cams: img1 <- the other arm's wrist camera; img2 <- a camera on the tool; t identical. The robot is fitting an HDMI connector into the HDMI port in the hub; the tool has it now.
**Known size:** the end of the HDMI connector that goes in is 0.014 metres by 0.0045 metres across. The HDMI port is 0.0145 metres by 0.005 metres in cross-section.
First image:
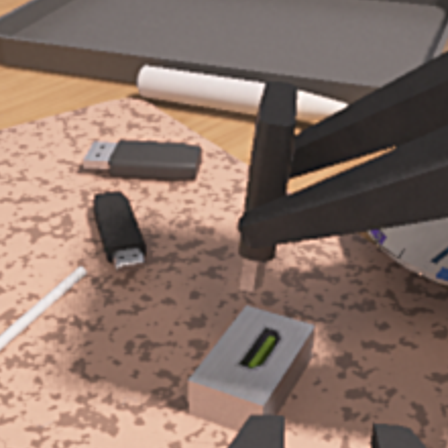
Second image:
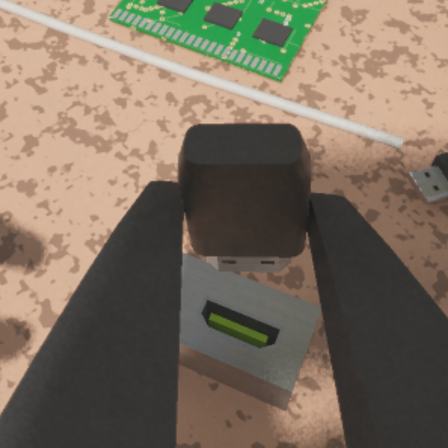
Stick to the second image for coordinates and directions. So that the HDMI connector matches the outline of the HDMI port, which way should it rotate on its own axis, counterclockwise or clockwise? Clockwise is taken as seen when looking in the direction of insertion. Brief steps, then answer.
Across its lower end, its midline runs from (206, 258) to (291, 260)
Matched to the HDMI port, that would run from (209, 245) to (289, 274)
So it's rolled about 20° counterclockwise
Answer: clockwise

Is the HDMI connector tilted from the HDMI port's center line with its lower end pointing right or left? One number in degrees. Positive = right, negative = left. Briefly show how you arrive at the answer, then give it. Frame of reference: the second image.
Lower end at (248, 259)
30 mm back along its center line: (243, 171)
If it were straight, that would be at (265, 152)
The difference has a component of 18.7 px left
At about 7.46 px/mm, that's 18.7 / 7.46 = 2.5 mm
Its back end leans asin(2.5 / 30) = 5° that way, so its lower end points right
Answer: 5

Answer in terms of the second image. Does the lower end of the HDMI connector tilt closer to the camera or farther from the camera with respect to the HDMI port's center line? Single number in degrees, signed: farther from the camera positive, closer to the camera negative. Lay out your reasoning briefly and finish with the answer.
Lower end at (248, 259)
30 mm back along its center line: (243, 171)
If it were straight, that would be at (265, 152)
The difference has a component of 20.8 px closer to the camera
At about 5.95 px/mm, that's 20.8 / 5.95 = 3.5 mm
Its back end leans asin(3.5 / 30) = 7° that way, so its lower end points farther from the camera
Answer: 7

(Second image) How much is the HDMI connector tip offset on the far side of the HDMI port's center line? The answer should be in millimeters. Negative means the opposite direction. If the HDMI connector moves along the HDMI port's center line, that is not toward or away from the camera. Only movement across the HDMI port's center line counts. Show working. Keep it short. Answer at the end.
The second image: lower end at (248, 259), HDMI port at (238, 325)
The first image: lower end at (253, 269), HDMI port at (262, 348)
Let g be the gap along the axis, d the offset away from the second image's camera, and s the offset to the right in the second image
s ≈ 0.0 mm
In the second image it looks 10.9 mm out along the axis: 0.41 g + 0.91 d = 10.9
In the first image it looks 16.2 mm out along the axis: 0.76 g + 0.12 d + 0.63 s = 16.2
Solving: g = 20.9 mm, d = 2.6 mm
Answer: 2.6
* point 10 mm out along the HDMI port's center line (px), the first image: (263, 312)
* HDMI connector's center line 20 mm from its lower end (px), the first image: (266, 187)
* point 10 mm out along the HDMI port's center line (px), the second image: (242, 301)
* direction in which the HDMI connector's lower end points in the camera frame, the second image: [0.14, 0.55, 0.82]
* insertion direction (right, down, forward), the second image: [0.03, 0.63, 0.77]
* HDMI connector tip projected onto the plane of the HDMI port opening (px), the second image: (240, 313)
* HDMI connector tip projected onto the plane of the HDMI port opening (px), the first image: (251, 347)
